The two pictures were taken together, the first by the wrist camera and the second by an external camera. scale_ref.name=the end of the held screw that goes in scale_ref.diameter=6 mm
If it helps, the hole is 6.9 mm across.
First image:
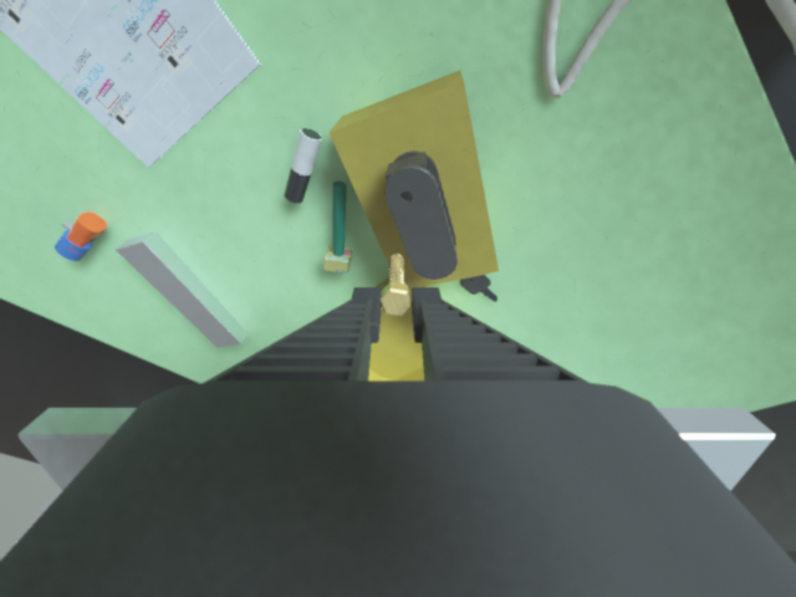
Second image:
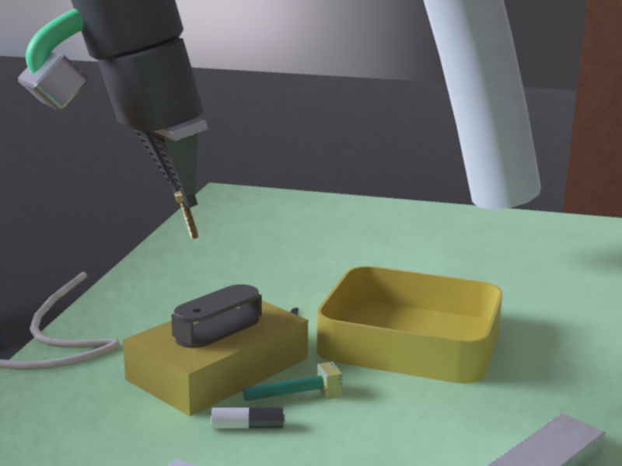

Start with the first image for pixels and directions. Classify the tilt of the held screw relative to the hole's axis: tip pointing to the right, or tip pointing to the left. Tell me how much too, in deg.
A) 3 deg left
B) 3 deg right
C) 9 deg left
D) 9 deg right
A
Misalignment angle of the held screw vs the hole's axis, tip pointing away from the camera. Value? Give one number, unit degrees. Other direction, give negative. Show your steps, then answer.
If it were straight, the held screw would be seen about 37° from end-on
It's seen about 23° from end-on
Its rear end leans 37 - 23 = 14° nearer to the camera, so its tip points further from the camera
Answer: 14
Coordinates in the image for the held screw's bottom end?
[396, 260]
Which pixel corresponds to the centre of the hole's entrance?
[406, 197]
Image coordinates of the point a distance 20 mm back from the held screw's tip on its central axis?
[396, 281]
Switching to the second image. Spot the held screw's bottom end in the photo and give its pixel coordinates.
[195, 237]
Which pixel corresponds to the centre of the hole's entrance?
[197, 310]
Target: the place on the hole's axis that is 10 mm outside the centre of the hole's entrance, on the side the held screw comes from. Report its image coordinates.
[196, 298]
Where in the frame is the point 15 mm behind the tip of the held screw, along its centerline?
[189, 218]
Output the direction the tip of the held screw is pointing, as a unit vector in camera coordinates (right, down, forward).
[0.23, 0.90, 0.37]
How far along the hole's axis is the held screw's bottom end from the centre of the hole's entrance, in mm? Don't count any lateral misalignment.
58.1 mm
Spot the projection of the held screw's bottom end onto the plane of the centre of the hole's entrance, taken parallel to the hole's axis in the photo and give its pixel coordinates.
[197, 310]
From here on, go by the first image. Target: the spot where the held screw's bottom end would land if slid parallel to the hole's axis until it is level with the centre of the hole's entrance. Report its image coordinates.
[406, 197]
